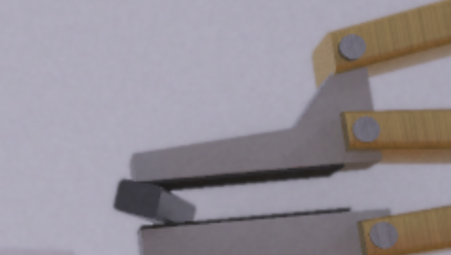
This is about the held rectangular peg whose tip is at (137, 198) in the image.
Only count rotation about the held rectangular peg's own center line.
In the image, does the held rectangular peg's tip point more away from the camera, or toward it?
toward
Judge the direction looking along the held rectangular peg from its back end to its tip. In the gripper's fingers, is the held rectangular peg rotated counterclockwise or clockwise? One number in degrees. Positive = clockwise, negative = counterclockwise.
-20
